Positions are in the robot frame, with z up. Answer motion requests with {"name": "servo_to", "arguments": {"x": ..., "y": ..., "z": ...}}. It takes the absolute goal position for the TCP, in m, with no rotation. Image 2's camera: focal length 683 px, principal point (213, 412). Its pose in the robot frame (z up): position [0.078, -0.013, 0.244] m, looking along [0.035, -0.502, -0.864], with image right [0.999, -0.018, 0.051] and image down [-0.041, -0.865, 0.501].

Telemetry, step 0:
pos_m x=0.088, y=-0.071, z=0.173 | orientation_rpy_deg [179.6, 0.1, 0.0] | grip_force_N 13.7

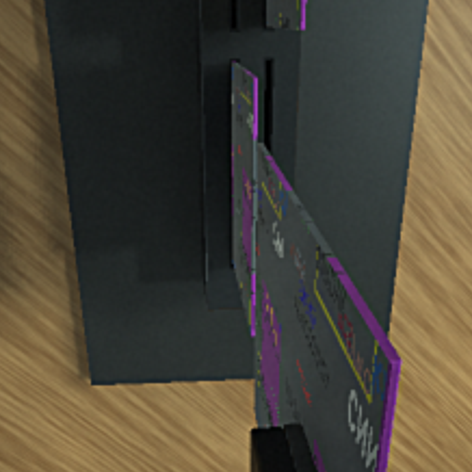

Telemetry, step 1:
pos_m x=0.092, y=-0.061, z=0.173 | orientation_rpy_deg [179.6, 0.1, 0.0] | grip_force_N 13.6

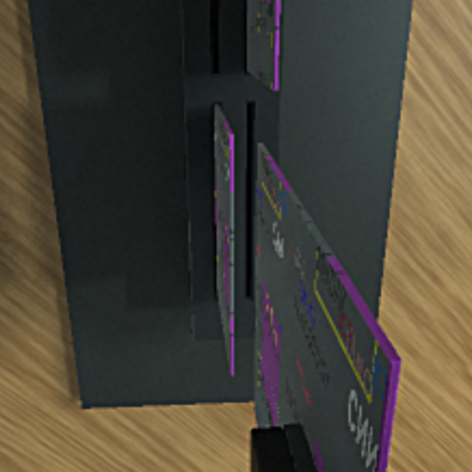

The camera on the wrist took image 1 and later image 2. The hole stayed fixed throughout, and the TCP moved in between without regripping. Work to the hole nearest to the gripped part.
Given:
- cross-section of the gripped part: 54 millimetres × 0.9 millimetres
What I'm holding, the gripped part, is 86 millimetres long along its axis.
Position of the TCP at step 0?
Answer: x=0.088, y=-0.071, z=0.173

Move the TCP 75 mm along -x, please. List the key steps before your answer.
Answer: Now at x=0.092, y=-0.061, z=0.173
Move by x=-0.075, y=0.000, z=0.000
x: 0.092 - 0.075 = 0.017
y: -0.061 + 0.000 = -0.061
z: 0.173 + 0.000 = 0.173
So: {"name": "servo_to", "arguments": {"x": 0.017, "y": -0.061, "z": 0.173}}

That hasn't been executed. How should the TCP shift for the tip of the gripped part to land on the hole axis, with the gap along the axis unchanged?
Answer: {"name": "servo_to", "arguments": {"x": 0.097, "y": -0.062, "z": 0.173}}
